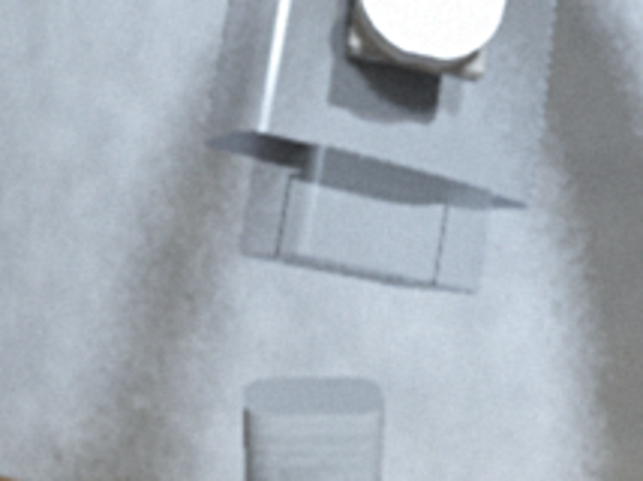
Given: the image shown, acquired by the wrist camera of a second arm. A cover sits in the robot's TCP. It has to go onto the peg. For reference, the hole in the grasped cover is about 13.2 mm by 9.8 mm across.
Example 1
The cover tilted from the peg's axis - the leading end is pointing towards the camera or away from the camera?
towards
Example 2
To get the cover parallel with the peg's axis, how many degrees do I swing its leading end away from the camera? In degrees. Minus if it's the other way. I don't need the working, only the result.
17
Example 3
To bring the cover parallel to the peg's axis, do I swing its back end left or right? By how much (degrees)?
left, 9°
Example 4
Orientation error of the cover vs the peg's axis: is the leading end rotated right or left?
left
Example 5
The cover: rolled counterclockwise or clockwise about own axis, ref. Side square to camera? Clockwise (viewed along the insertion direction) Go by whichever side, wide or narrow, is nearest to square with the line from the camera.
counterclockwise
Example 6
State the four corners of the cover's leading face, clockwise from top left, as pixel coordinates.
[234, 255], [295, 256], [482, 295], [400, 287]
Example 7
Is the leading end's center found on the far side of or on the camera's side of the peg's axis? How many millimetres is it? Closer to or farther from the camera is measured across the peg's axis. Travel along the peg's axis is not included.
far side, 1.6 mm
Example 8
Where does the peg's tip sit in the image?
[313, 395]
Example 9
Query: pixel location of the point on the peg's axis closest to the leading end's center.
[313, 278]
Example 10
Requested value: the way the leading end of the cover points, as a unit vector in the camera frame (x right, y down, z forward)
[-0.17, 0.98, 0.10]
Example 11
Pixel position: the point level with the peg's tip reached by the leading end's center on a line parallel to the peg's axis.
[352, 389]
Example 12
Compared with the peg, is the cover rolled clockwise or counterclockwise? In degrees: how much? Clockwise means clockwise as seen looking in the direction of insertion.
counterclockwise, 20°
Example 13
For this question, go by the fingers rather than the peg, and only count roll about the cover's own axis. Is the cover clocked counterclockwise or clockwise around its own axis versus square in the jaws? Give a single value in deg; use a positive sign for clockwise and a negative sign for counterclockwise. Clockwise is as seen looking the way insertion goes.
-20
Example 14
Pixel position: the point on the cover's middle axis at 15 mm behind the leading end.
[381, 106]
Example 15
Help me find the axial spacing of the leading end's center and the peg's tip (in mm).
10.7 mm
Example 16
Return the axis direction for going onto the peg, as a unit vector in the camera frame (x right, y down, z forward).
[0.03, 0.93, 0.37]
